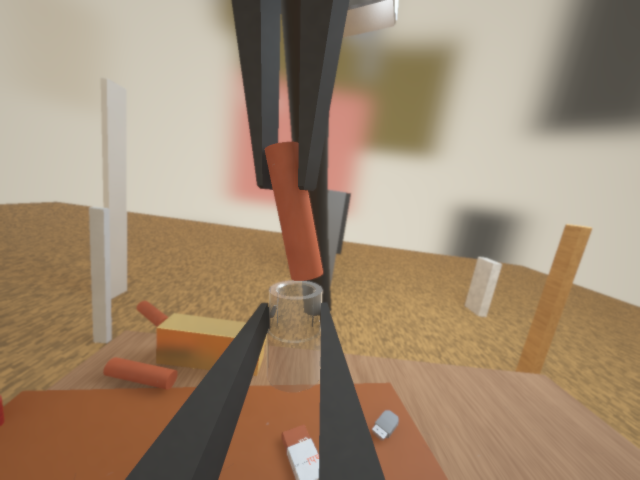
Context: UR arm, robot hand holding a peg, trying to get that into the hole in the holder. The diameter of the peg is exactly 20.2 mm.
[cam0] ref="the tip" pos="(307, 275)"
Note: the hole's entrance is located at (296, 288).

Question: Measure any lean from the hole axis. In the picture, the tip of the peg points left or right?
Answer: right
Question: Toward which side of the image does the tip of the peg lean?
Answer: Right
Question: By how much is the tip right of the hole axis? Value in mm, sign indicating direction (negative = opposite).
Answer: +6.8
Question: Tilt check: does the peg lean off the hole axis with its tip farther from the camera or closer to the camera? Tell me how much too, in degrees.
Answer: 2 degrees closer
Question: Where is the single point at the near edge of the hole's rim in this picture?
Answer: (295, 296)
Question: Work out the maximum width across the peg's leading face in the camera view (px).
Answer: 32
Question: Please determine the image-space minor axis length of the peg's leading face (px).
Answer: 9
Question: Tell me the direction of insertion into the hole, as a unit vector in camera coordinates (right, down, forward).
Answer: [-0.04, 0.99, 0.16]
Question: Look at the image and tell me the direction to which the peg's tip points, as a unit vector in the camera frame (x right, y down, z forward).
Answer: [0.18, 0.97, 0.14]
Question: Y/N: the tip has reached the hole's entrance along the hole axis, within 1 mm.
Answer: No
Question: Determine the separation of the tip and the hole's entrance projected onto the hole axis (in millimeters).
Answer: 9.7
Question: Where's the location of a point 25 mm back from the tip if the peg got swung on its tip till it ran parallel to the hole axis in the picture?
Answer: (308, 235)
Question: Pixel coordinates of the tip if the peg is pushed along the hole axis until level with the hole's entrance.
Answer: (306, 290)
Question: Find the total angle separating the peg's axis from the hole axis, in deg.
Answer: 12
